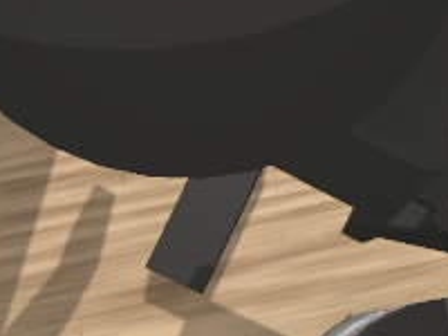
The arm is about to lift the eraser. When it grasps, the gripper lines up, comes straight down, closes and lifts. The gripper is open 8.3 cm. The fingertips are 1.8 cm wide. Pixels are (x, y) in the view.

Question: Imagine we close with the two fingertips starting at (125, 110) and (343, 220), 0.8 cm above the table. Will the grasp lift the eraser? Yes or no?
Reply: Yes
